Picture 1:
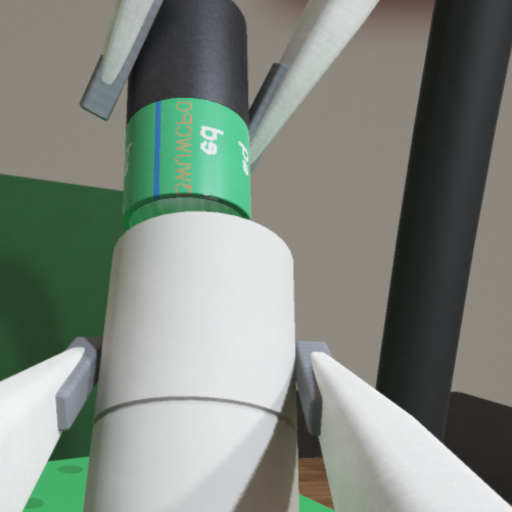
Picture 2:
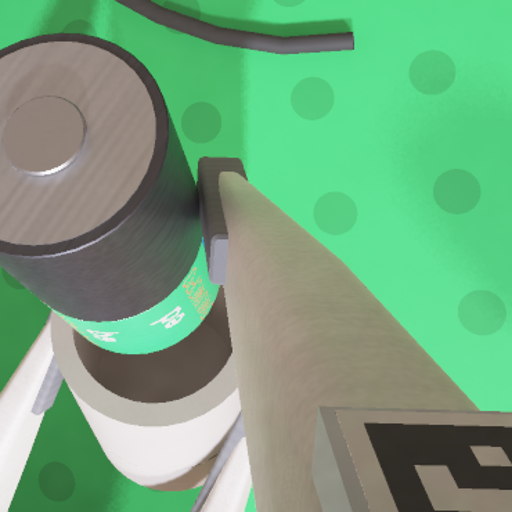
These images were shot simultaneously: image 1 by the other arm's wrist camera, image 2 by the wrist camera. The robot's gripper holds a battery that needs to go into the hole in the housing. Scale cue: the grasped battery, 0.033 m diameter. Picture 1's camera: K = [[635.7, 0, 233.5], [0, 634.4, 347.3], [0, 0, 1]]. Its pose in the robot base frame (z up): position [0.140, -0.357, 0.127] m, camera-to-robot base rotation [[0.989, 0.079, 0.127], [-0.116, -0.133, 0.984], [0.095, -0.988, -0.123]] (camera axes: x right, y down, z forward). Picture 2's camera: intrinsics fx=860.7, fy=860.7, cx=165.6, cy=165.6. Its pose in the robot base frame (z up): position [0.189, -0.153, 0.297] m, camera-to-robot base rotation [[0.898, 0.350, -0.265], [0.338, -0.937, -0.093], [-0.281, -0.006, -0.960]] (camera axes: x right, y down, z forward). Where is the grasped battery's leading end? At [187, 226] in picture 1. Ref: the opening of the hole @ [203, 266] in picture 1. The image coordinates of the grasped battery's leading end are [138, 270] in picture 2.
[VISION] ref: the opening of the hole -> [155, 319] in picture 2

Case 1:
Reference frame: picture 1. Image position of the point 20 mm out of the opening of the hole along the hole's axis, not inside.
[206, 200]
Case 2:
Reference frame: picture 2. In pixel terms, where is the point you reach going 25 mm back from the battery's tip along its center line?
[108, 228]
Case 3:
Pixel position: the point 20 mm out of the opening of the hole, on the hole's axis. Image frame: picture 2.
[147, 282]
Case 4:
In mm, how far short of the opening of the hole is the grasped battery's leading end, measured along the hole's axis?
14.0 mm
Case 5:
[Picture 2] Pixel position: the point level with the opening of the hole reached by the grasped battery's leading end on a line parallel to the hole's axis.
[143, 296]
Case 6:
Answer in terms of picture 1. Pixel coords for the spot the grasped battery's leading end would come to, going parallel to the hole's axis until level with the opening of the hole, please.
[184, 272]
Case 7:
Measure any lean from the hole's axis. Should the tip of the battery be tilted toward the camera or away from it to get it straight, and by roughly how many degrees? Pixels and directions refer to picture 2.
Toward the camera, 5.1°
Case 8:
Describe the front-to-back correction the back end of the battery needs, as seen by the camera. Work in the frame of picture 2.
Leaning away from the camera
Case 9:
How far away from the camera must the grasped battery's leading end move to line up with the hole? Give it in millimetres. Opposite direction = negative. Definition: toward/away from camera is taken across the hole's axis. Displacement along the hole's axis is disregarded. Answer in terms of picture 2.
-5.5
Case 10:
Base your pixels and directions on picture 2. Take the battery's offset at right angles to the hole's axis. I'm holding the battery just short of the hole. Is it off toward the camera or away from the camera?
It's off away from the camera.
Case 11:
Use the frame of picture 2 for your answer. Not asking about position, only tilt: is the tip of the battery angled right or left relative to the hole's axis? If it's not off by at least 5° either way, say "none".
right
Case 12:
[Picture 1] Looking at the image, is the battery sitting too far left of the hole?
Yes
